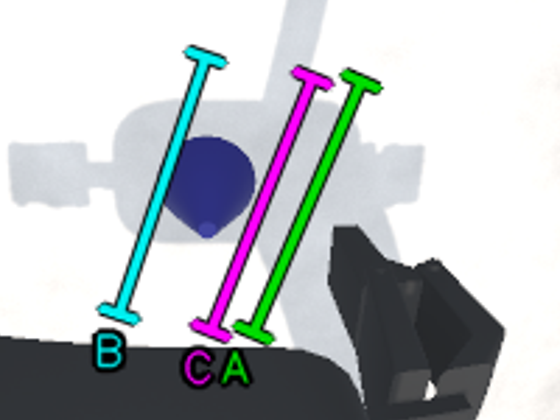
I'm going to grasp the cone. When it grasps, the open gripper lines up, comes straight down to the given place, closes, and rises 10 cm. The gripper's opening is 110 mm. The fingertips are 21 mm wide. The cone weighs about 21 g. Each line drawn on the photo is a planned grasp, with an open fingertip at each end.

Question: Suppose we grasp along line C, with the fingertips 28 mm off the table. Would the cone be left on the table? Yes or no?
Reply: Yes
